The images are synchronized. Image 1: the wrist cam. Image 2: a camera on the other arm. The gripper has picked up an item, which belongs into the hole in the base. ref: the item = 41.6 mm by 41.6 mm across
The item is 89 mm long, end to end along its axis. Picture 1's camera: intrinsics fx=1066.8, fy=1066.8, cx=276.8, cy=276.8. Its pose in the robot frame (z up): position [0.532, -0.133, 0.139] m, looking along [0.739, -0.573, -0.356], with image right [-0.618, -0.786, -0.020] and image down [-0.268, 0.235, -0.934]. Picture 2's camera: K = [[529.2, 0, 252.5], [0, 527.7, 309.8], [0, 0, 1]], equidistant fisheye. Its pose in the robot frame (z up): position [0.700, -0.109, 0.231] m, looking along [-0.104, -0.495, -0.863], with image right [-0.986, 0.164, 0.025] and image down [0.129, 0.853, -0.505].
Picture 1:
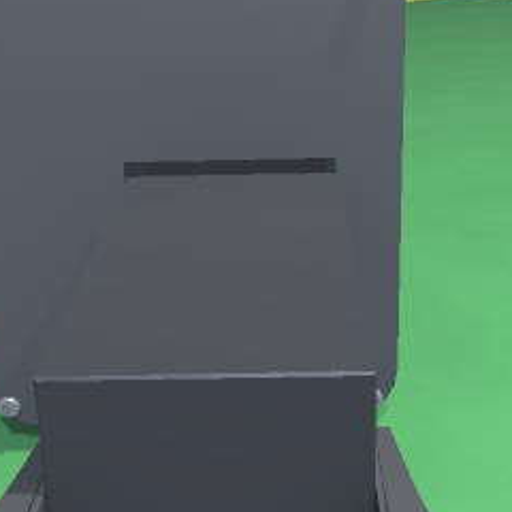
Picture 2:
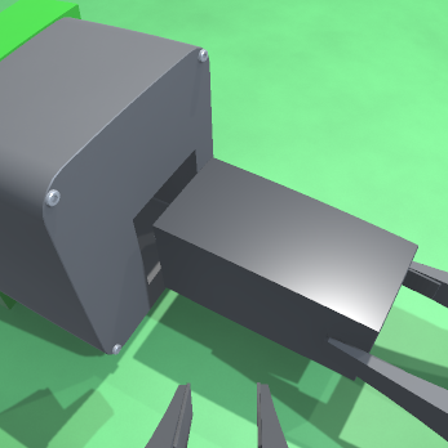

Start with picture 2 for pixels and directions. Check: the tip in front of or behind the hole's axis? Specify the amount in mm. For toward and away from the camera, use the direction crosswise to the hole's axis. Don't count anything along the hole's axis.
behind, 0.5 mm
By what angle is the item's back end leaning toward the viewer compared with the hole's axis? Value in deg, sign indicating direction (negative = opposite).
0
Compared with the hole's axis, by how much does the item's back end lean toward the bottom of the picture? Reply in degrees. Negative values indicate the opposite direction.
+1
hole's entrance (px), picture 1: (233, 260)
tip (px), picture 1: (236, 272)
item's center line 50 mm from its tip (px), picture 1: (225, 382)
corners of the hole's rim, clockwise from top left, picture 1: (123, 162), (335, 157), (336, 351), (137, 355)
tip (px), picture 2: (186, 222)
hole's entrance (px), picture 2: (170, 218)
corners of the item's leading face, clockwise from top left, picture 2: (211, 156), (214, 221), (164, 286), (151, 225)
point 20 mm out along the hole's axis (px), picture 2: (211, 235)
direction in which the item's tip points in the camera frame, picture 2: [-0.88, -0.43, 0.22]
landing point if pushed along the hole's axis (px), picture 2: (172, 216)
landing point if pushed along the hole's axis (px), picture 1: (237, 260)
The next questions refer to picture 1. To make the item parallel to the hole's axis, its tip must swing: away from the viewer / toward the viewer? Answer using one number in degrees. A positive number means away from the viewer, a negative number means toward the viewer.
0
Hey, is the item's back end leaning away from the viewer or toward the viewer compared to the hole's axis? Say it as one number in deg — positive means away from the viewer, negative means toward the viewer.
0
